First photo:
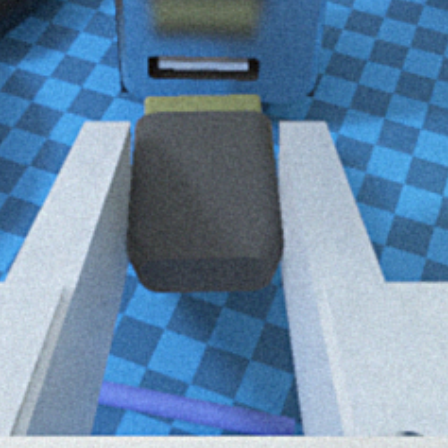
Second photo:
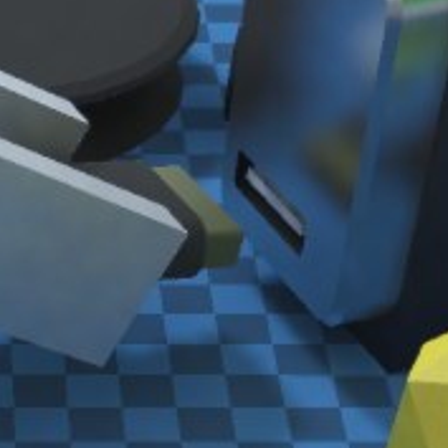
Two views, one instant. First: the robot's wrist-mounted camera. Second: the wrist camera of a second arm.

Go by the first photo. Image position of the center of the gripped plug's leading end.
(202, 107)
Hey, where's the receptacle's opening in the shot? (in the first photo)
(203, 68)
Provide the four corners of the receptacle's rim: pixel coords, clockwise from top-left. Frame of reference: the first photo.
(147, 55), (260, 57), (258, 81), (148, 78)
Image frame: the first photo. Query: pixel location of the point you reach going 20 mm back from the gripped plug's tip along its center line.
(204, 173)
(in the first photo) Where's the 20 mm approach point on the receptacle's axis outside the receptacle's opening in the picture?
(202, 140)
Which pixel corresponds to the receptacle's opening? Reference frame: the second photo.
(269, 202)
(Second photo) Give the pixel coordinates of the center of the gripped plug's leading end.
(205, 215)
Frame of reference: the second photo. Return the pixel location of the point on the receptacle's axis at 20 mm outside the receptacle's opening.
(156, 226)
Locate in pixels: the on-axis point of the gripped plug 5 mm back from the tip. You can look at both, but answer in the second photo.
(178, 217)
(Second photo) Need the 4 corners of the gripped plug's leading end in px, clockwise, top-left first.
(177, 163), (246, 231), (235, 269), (167, 199)
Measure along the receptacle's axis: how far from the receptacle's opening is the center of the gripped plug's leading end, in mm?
11 mm
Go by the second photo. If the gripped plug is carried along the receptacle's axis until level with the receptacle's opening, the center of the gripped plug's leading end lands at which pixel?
(269, 201)
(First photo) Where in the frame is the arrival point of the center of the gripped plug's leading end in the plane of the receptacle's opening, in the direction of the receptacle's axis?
(203, 68)
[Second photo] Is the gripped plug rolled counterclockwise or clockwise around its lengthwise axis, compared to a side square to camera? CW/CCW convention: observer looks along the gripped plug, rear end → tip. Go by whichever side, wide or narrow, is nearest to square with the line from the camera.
Clockwise
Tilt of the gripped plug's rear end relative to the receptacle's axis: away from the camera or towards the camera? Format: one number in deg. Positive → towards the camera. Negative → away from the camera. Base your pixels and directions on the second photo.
7
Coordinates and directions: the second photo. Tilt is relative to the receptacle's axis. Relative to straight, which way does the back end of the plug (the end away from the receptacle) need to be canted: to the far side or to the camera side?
Far side
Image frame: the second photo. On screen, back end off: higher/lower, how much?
Higher, 7°
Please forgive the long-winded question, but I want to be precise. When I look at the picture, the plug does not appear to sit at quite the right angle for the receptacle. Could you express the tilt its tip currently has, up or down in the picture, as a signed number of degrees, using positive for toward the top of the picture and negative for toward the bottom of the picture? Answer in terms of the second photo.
-7°
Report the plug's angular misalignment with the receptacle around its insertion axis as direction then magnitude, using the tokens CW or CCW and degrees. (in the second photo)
CCW 2
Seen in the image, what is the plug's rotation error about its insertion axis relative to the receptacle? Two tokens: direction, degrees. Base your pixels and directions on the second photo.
anticlockwise 2
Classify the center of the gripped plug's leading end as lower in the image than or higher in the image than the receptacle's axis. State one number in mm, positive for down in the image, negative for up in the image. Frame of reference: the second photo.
0
